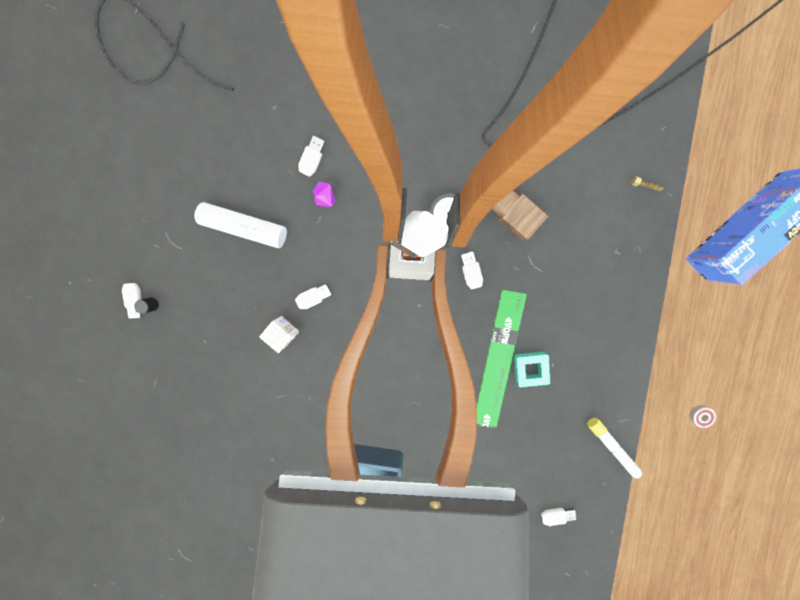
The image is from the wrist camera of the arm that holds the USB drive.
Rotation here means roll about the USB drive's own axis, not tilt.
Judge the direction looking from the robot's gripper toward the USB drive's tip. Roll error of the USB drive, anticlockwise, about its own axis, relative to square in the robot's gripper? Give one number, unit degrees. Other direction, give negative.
-24
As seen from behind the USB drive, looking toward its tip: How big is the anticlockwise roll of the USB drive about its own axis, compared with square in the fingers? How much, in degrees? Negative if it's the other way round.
-24
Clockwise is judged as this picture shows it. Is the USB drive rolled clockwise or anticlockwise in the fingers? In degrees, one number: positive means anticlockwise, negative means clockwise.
-24
